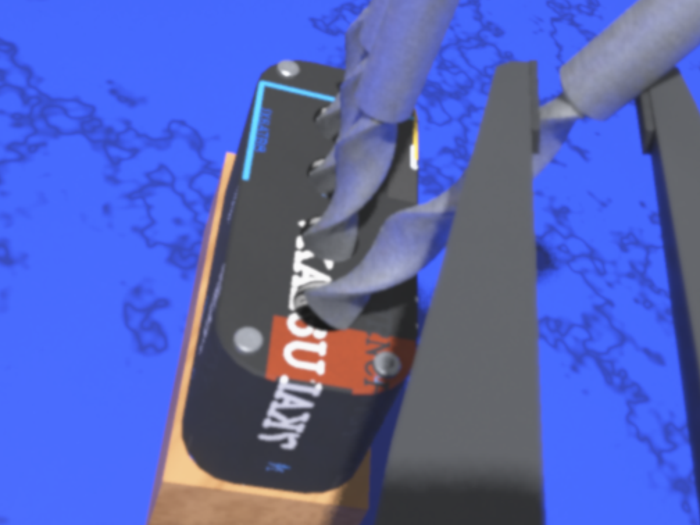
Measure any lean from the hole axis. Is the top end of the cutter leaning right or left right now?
Right
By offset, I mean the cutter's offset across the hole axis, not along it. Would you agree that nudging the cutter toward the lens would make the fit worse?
Yes
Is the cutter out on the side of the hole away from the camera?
No
